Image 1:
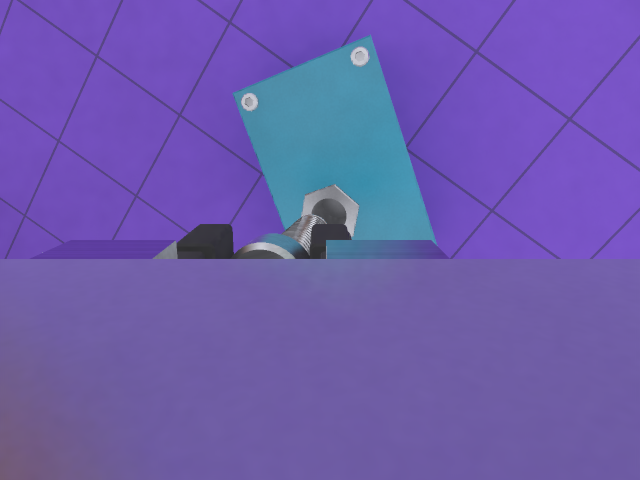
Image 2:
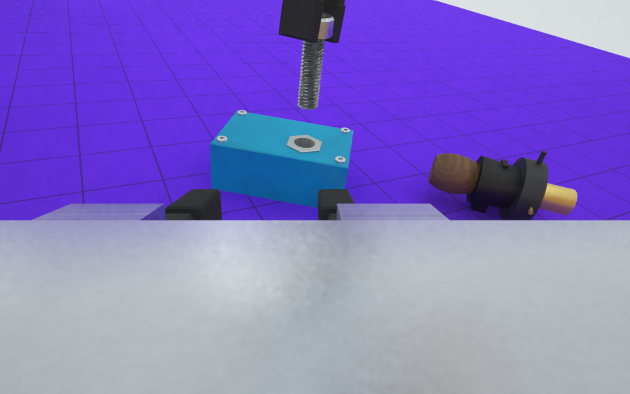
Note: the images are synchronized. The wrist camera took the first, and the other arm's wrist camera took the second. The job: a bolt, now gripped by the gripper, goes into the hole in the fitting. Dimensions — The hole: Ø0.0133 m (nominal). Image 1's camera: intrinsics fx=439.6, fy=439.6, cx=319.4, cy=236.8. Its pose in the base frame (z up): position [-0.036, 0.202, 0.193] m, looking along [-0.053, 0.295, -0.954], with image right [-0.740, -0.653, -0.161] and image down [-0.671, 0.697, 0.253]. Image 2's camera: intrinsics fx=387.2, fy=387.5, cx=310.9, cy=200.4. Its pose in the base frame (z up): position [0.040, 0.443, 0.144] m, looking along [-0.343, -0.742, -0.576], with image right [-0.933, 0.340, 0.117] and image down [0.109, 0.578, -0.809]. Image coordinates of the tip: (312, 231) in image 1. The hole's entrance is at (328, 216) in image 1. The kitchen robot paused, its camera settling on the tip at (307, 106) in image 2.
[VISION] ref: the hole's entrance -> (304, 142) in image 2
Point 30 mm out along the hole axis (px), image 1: (314, 236)
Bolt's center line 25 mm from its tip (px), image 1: (292, 253)
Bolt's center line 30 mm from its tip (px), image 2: (312, 53)
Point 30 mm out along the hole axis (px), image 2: (310, 96)
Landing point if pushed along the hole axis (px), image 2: (303, 143)
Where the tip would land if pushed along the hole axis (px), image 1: (323, 216)
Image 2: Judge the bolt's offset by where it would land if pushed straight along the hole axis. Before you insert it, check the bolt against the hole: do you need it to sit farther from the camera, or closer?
Farther
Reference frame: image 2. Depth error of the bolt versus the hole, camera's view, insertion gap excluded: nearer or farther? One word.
nearer
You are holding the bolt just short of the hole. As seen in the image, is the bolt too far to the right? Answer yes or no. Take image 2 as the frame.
No
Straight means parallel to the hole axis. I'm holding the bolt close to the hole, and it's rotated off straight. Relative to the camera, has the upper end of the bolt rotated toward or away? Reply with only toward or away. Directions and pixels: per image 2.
toward
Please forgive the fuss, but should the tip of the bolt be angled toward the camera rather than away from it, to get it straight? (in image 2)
Yes
